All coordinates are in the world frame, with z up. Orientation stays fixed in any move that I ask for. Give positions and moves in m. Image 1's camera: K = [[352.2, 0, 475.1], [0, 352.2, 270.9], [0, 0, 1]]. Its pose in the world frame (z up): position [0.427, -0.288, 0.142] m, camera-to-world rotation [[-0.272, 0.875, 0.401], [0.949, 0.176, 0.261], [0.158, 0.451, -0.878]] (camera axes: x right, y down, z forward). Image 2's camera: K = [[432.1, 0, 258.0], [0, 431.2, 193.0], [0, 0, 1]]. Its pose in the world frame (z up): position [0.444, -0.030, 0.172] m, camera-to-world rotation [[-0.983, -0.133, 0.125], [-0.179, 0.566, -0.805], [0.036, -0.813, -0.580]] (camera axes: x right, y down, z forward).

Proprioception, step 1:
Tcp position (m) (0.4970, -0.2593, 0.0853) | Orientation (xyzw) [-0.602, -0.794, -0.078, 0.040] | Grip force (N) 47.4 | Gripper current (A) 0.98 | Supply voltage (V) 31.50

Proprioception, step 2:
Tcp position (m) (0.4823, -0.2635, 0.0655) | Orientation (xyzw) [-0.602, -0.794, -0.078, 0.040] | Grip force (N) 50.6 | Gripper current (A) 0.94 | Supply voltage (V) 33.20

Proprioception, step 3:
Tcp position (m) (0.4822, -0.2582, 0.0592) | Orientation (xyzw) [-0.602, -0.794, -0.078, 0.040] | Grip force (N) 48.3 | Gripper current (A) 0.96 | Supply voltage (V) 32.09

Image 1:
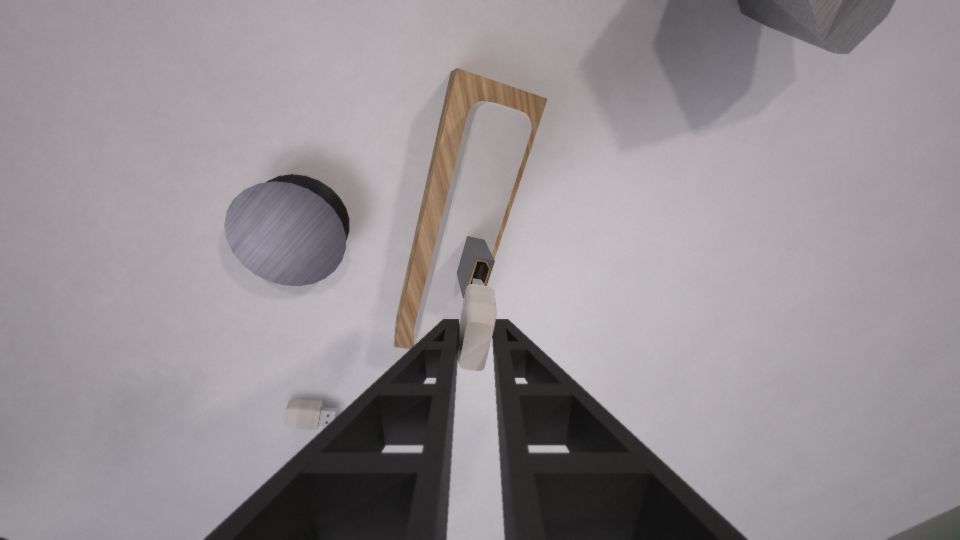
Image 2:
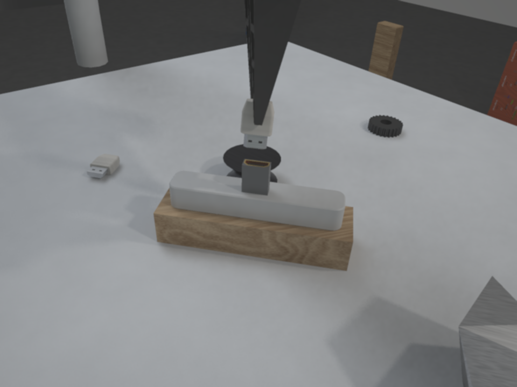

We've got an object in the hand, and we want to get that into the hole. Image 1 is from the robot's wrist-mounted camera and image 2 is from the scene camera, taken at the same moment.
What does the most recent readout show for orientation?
[-0.602, -0.794, -0.078, 0.040]
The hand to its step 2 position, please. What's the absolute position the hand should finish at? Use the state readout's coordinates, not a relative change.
(0.4823, -0.2635, 0.0655)
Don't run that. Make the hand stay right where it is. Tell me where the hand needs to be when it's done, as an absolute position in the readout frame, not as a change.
(0.4822, -0.2582, 0.0592)
